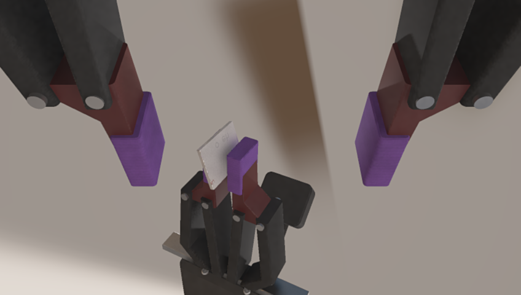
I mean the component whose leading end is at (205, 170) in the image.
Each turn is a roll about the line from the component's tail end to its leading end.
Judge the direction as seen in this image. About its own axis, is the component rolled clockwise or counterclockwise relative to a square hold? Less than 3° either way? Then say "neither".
Counterclockwise

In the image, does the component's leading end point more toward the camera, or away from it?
Toward
